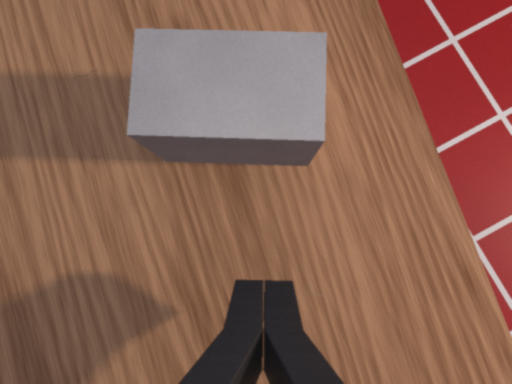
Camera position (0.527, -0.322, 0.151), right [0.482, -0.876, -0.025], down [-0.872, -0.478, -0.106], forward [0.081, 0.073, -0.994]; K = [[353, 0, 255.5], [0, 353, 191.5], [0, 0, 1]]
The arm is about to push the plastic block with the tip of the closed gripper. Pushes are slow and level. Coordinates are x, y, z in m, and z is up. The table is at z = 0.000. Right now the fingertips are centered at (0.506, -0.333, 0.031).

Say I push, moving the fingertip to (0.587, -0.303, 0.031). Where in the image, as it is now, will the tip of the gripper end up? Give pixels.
(299, 52)

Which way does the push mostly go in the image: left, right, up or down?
up

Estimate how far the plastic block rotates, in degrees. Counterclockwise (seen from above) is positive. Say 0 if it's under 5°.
55
